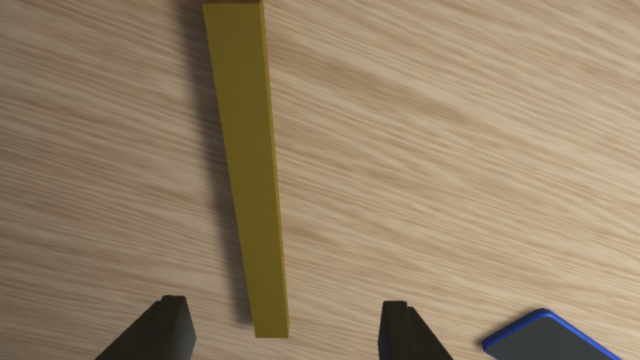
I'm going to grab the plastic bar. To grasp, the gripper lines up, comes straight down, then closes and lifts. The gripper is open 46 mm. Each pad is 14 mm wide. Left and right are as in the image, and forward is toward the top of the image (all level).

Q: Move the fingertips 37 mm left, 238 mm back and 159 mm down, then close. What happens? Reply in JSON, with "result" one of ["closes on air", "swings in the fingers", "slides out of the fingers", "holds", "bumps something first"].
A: {"result": "holds"}

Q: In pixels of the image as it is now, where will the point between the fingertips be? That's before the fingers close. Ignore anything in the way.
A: (272, 336)

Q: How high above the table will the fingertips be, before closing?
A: 8 mm

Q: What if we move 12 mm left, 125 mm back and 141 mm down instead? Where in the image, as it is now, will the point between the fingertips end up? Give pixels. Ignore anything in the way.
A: (295, 259)

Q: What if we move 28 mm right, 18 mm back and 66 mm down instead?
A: (375, 209)
